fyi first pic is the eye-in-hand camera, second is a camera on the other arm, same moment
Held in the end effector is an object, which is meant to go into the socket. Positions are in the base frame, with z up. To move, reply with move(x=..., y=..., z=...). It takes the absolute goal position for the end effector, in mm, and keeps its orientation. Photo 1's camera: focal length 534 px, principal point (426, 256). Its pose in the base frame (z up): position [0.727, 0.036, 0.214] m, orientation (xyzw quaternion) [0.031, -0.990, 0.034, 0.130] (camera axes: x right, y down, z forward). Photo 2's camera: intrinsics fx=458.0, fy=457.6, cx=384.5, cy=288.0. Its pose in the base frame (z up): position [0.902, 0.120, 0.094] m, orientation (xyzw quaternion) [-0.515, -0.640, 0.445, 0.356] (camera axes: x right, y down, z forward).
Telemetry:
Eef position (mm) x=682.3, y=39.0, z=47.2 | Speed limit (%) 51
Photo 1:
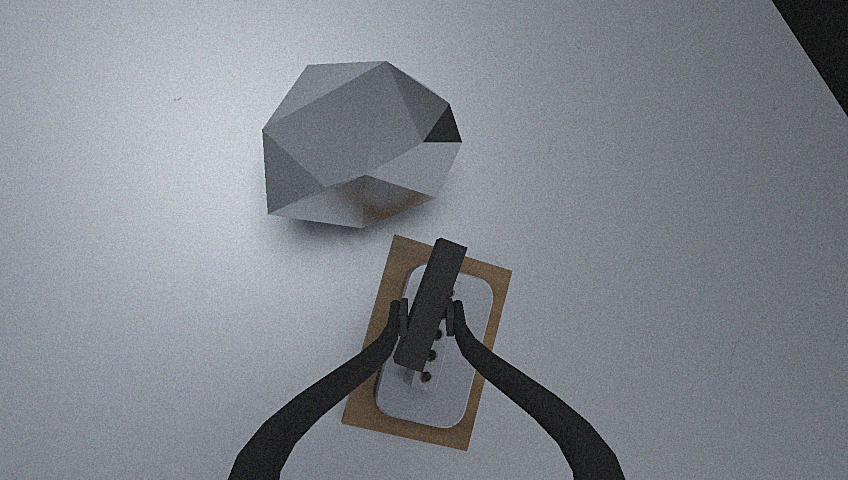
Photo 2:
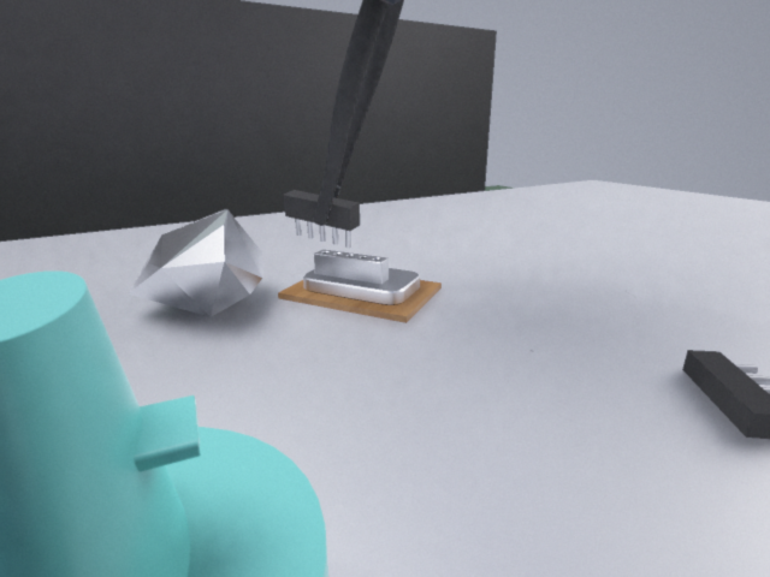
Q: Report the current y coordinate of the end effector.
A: 39.0 mm

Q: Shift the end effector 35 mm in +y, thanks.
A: move(x=682.3, y=74.0, z=47.2)

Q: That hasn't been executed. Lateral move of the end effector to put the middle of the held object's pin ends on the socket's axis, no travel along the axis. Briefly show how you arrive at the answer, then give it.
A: Now at x=682.3, y=39.0, z=47.2
Move by x=-8.4, y=12.2, z=0.0
x: 682.3 - 8.4 = 673.9
y: 39.0 + 12.2 = 51.2
z: 47.2 + 0.0 = 47.2
Answer: move(x=673.9, y=51.2, z=47.2)
